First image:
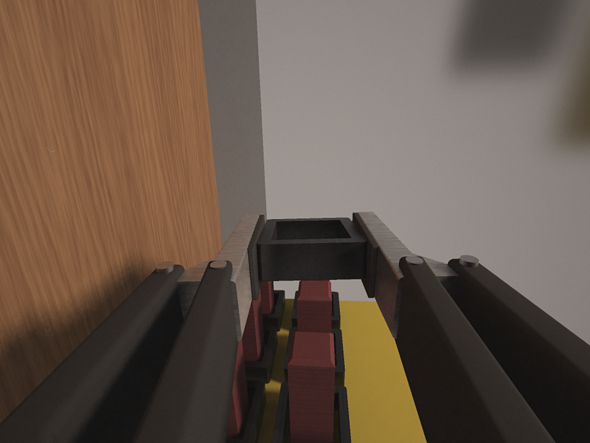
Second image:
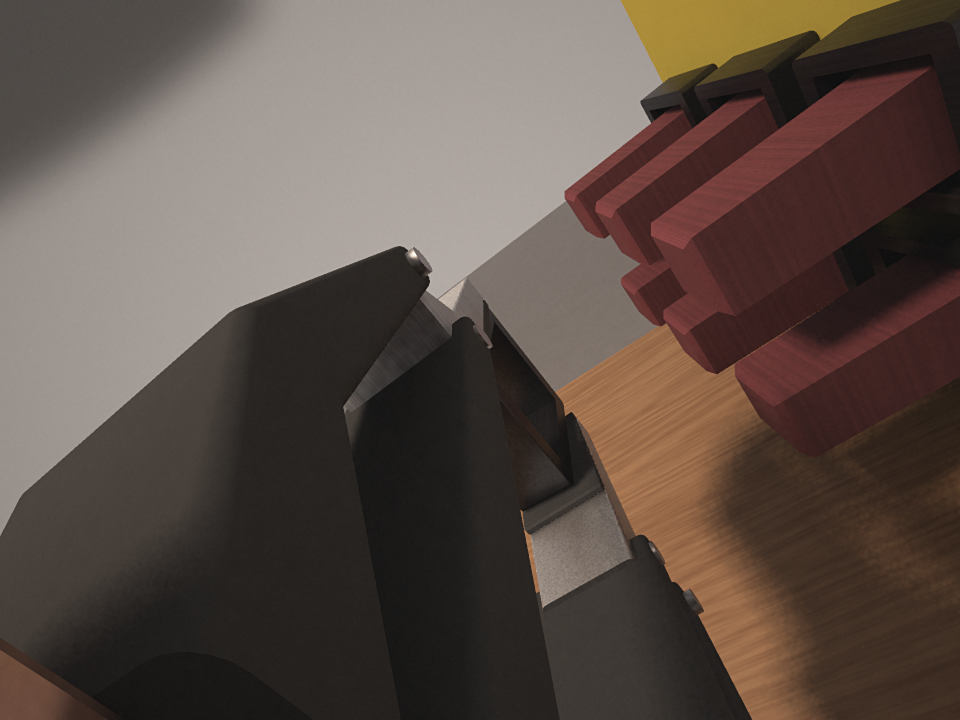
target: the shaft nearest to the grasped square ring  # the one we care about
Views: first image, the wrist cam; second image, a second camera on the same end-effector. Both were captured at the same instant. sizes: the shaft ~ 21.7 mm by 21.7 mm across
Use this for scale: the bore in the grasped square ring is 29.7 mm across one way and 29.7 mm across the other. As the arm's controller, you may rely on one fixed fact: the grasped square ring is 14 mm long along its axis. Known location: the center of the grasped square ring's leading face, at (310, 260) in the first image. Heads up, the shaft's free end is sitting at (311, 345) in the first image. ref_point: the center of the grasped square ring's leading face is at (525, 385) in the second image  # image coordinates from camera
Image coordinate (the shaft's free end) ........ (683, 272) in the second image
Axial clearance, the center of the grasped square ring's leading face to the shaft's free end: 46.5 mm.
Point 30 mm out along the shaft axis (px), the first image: (311, 292)
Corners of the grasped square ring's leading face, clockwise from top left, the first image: (268, 247), (348, 245), (367, 279), (257, 281)
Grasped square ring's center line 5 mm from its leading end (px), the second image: (509, 395)
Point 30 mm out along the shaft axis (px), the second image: (577, 345)
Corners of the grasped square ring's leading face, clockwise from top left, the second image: (484, 302), (563, 403), (575, 488), (468, 359)
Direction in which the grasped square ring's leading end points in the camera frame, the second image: [0.79, -0.53, -0.32]
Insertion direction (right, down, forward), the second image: [0.79, -0.57, -0.21]
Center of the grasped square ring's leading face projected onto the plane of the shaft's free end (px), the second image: (685, 274)
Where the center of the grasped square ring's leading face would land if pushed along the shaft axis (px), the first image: (310, 346)
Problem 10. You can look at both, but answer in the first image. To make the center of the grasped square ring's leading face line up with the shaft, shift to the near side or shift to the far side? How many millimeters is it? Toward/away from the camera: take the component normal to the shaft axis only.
Far side, 1 mm
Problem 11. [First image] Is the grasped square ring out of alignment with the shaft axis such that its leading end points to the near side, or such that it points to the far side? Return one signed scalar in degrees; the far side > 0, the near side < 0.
-7
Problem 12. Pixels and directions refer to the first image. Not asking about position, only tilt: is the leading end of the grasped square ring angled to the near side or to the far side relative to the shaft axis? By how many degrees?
Near side, 7°
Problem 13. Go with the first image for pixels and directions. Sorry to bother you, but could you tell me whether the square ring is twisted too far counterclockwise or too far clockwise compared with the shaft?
Counterclockwise
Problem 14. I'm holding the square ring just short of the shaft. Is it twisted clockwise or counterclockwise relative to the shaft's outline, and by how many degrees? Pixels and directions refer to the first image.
Counterclockwise, 5 degrees.
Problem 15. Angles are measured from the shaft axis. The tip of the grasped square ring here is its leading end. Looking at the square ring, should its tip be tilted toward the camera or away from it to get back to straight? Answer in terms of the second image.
away
